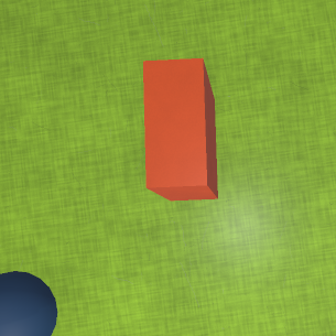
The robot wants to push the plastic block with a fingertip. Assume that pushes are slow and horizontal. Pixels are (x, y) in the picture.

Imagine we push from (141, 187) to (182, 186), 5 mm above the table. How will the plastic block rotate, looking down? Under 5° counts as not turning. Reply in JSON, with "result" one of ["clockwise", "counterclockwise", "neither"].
{"result": "counterclockwise"}
